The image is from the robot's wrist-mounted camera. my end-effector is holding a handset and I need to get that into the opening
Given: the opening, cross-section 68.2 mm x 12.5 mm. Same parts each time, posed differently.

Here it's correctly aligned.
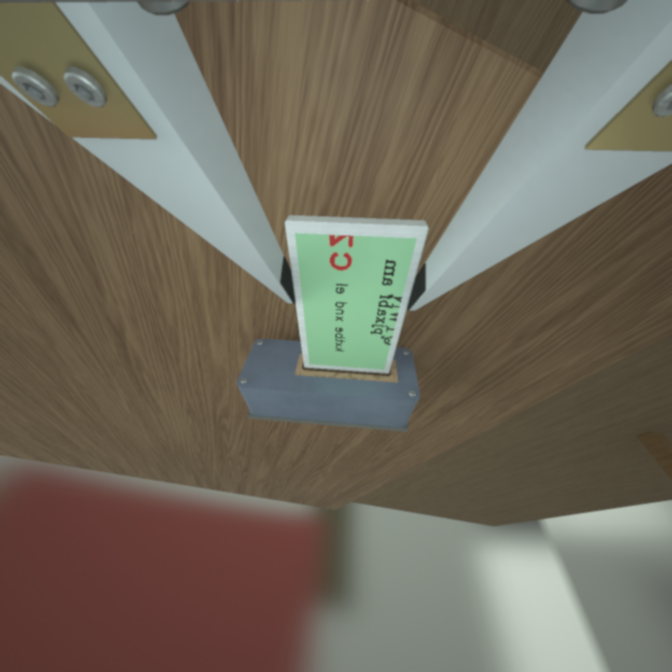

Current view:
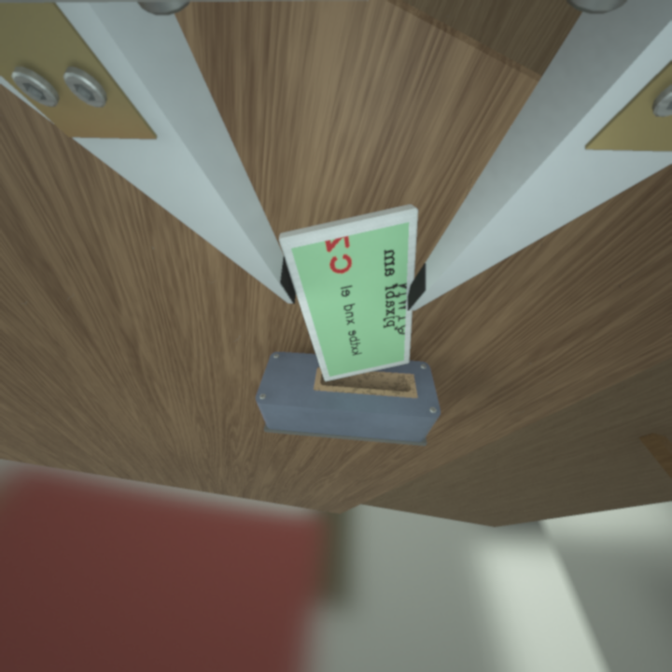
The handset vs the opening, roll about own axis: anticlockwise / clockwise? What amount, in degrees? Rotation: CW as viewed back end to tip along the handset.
Anticlockwise, 12.9°
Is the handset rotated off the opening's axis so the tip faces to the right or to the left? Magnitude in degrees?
Right, 10.3°
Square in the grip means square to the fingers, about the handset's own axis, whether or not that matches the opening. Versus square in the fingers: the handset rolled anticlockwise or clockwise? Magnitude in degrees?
Anticlockwise, 12.8°
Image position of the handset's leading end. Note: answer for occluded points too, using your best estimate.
(365, 368)
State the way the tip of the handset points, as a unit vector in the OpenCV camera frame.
[0.17, 0.72, 0.67]
